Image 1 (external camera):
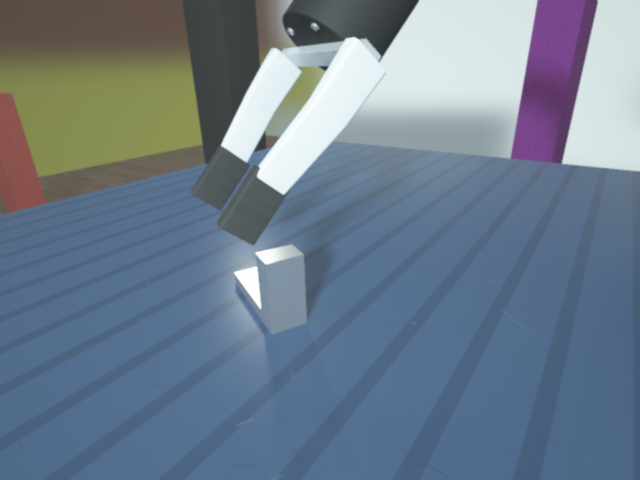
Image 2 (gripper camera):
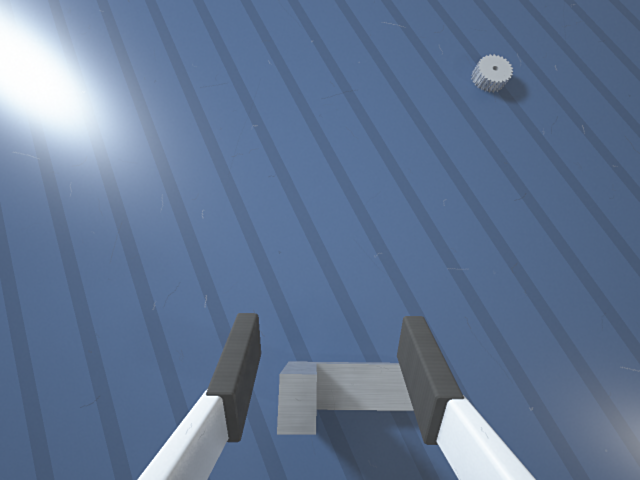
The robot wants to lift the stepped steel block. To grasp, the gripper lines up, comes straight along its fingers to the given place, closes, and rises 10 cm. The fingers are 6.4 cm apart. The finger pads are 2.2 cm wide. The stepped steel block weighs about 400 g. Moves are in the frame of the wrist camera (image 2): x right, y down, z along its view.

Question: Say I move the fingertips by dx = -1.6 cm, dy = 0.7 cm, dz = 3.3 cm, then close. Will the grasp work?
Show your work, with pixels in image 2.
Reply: Open fingertips: (243, 328) and (355, 330)
Their height above the table: 5.3 cm
Way in: clear.
Between the pads: nothing. They close 0.4 cm to the side of it.
Answer: No

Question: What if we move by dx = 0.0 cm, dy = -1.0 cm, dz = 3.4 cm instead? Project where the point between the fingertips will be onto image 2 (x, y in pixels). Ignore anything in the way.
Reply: (328, 298)

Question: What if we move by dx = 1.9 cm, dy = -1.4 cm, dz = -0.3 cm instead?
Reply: (372, 307)
